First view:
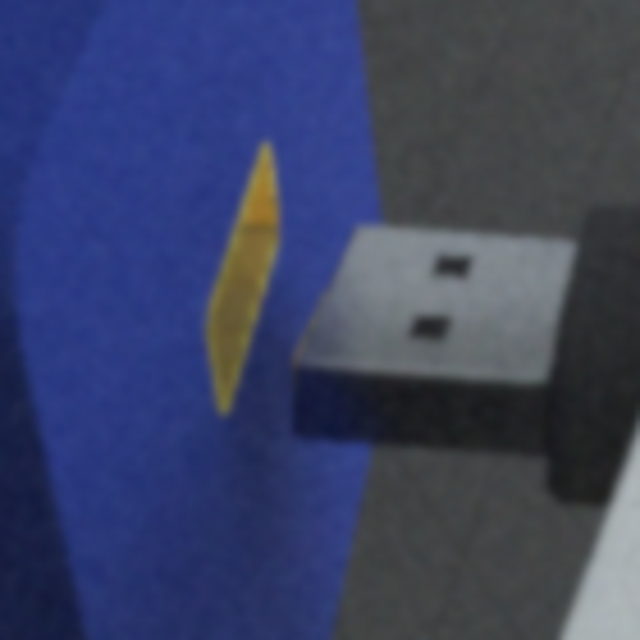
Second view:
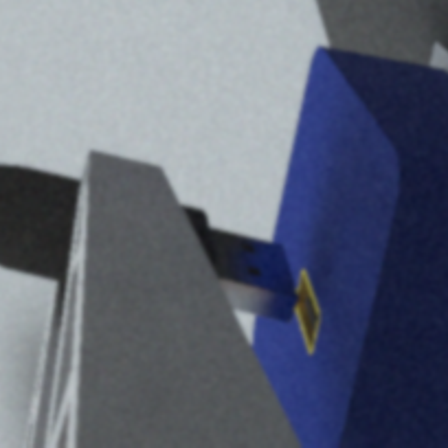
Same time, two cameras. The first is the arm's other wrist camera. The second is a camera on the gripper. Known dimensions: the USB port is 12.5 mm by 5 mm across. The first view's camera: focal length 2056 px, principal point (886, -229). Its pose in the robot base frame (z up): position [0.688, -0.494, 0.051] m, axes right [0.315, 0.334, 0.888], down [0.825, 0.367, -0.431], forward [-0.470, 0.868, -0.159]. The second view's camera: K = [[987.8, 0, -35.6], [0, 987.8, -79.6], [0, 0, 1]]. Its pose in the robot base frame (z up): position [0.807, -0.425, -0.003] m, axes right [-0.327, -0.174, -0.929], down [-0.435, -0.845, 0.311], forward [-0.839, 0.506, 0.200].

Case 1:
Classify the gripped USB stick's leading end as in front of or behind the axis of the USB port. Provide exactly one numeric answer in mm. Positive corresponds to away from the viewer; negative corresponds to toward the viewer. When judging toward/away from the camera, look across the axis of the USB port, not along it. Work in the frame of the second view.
-2
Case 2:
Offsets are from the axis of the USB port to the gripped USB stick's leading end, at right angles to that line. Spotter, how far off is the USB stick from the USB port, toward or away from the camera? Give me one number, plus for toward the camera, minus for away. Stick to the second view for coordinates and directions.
+2 mm
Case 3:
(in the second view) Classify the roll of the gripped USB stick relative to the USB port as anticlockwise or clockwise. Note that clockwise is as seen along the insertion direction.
Clockwise
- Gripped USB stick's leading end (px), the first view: (324, 326)
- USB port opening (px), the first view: (245, 272)
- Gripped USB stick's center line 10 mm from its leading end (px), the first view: (528, 341)
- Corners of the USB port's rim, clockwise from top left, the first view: (265, 151), (276, 228), (223, 405), (209, 323)
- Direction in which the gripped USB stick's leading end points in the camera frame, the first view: [-1.00, -0.08, -0.03]
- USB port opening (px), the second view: (307, 309)
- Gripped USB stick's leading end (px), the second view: (286, 282)
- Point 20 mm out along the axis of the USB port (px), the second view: (163, 277)
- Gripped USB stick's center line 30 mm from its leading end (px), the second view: (76, 230)
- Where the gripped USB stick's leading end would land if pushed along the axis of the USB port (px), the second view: (312, 288)
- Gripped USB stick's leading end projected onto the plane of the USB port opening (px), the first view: (252, 328)
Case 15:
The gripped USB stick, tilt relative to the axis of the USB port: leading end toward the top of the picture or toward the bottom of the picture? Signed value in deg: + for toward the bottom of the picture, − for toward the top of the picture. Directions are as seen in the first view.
-6
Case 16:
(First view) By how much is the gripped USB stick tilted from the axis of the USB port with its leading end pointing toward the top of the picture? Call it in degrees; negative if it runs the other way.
6
